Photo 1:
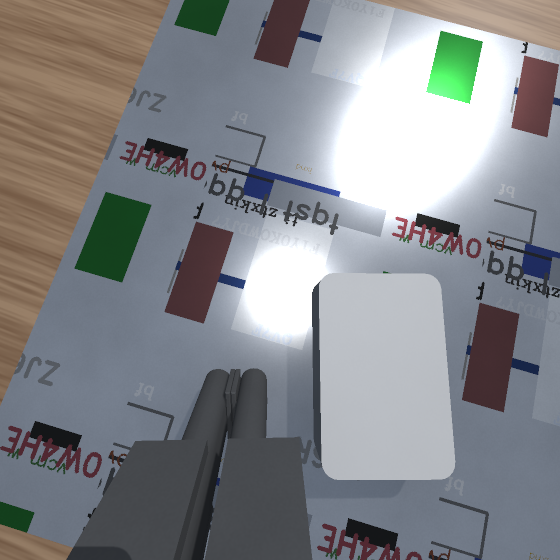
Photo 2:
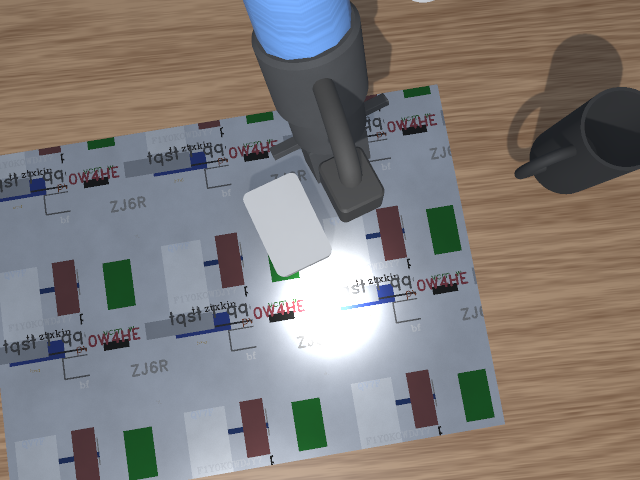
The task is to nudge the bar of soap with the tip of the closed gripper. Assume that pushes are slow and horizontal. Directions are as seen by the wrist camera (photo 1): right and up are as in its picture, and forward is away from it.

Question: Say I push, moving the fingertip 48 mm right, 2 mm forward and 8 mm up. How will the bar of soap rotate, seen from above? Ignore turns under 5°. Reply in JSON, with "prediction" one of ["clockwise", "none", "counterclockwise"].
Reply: {"prediction": "none"}

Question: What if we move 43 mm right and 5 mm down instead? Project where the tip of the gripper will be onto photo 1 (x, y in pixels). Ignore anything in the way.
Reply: [330, 402]

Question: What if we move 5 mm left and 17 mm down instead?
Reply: [225, 428]

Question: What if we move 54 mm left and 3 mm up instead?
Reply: [120, 385]
